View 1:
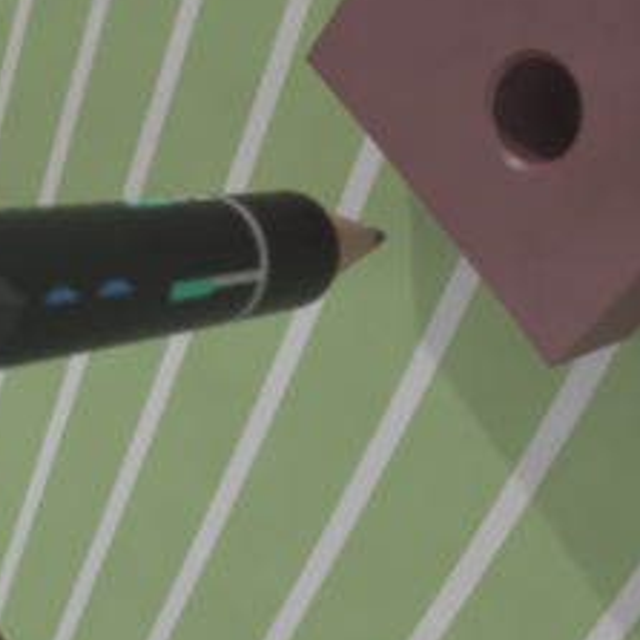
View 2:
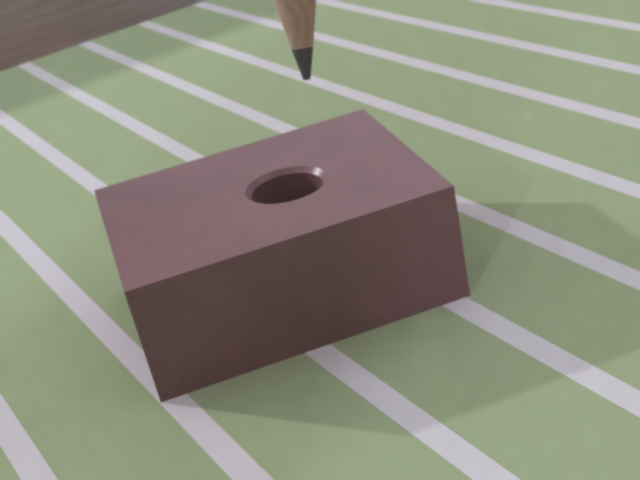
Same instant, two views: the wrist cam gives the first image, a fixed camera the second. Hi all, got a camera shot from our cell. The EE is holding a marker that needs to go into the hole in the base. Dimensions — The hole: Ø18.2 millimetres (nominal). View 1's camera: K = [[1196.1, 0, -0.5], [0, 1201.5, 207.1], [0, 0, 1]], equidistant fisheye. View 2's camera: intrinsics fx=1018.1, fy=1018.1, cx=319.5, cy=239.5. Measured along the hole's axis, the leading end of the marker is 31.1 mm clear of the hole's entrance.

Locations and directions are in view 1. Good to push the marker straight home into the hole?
No. Tilt the marker's back end 12° away from the camera, pivoting on its leading end. Move the marker 17.0 mm up in the image and 11.2 mm toward the camera. Then push it straight in.
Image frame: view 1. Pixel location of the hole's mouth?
(532, 111)
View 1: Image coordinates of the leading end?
(382, 236)
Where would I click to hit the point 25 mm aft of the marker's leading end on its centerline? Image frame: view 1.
(299, 248)
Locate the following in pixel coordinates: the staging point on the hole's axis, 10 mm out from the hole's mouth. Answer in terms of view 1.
(500, 113)
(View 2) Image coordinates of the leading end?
(306, 79)
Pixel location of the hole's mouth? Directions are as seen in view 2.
(286, 184)
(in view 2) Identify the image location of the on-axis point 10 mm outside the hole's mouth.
(277, 147)
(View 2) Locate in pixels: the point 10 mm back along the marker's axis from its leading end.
(300, 33)
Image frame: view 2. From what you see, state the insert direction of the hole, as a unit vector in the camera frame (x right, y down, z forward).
[0.19, 0.87, 0.46]
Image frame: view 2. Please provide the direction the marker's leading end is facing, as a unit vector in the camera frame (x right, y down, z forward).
[0.14, 0.95, 0.28]
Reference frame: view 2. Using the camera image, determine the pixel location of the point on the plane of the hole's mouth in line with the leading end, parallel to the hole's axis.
(333, 205)
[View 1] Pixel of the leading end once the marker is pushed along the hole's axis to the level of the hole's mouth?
(491, 217)
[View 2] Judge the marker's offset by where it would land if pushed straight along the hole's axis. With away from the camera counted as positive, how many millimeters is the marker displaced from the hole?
-17.7 mm
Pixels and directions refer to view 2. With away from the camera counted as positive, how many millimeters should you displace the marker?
17.7 mm
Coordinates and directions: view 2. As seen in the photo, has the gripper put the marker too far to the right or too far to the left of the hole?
It has put it too far to the right.
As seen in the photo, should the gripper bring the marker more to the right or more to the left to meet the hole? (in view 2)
It should bring it more to the left.
